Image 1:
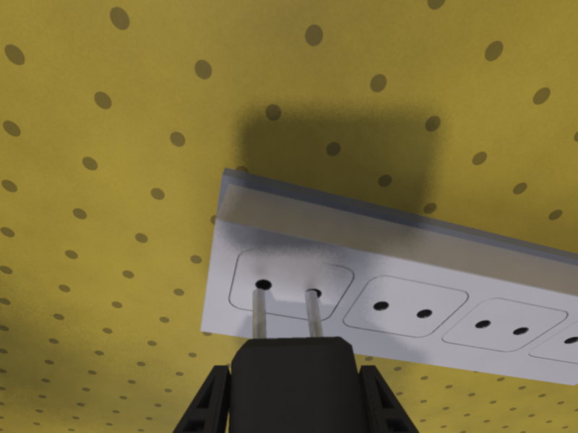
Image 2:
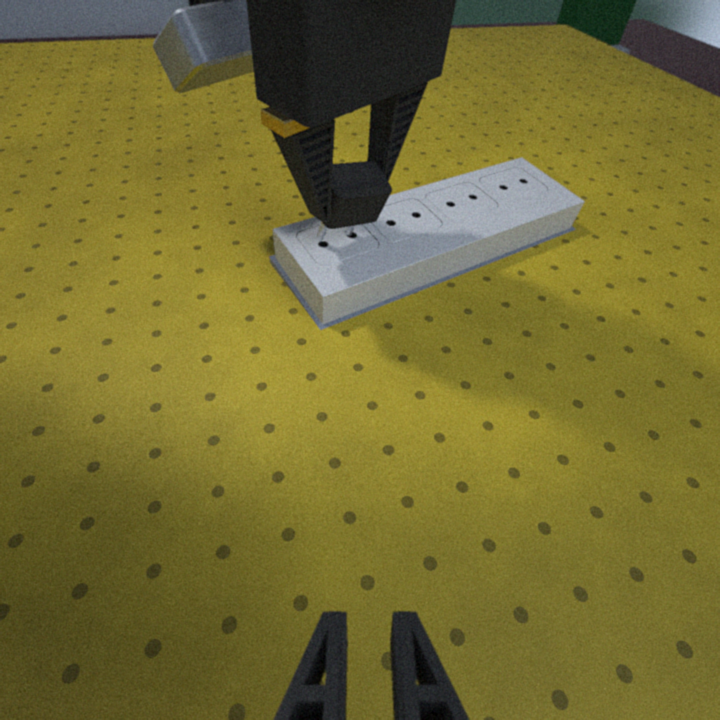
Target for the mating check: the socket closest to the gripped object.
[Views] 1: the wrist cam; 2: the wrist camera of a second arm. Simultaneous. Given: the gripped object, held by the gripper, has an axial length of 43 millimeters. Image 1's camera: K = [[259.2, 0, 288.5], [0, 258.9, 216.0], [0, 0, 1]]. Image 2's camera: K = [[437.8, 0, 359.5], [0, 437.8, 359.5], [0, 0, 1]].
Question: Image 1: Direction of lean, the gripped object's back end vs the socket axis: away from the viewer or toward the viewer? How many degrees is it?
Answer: away, 16 deg
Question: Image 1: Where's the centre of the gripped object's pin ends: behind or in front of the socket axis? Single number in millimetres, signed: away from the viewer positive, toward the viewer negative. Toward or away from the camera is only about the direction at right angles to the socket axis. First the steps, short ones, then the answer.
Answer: Image 1: leading end at [285, 291], socket at [289, 289]
Image 2: leading end at [333, 235], socket at [337, 239]
Let g be the gap along the axis, d the offset away from image 1's camera, and s the offset to the right in image 1
s ≈ -1.3 mm
In image 1 it looks 0.6 mm out along the axis: 0.78 g + 0.63 d + 0.01 s = 0.6
In image 2 it looks 2.1 mm out along the axis: 0.79 g - 0.43 d + 0.44 s = 2.1
Solving: g = 2.3 mm, d = -1.9 mm
Final answer: -1.9
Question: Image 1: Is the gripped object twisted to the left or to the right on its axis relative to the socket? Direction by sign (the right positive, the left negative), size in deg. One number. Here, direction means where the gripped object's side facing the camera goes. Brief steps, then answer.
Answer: Across its leading end, its midline runs from [252, 290] to [315, 292]
Matched to the socket, that would run from [252, 290] to [315, 292]
So it's rolled about 0°
Final answer: 0
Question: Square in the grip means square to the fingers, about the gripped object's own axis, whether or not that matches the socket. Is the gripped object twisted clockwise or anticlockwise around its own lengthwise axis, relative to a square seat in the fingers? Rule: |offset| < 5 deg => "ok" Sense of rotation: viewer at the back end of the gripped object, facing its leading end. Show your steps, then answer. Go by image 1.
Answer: Across its leading end, its midline runs from [252, 290] to [315, 292]
Square in the fingers, that would run from [252, 294] to [317, 288]
So it's rolled about 16° clockwise
Final answer: clockwise
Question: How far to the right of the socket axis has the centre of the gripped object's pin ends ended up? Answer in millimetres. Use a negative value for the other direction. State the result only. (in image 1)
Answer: -1.3
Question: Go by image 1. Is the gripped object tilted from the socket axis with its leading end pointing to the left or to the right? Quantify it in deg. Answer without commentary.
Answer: left, 5 deg
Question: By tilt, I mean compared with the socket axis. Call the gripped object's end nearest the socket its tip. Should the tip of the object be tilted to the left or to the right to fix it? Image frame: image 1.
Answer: The tip should be tilted to the right.
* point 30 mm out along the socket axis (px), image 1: [289, 379]
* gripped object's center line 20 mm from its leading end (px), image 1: [290, 354]
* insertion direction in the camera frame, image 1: [0.00, -0.58, 0.81]
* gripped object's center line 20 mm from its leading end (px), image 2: [344, 209]
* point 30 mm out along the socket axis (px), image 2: [339, 192]
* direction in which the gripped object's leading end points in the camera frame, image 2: [-0.34, 0.46, 0.82]
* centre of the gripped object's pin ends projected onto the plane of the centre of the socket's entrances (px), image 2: [333, 238]
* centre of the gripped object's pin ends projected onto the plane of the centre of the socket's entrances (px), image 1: [285, 286]
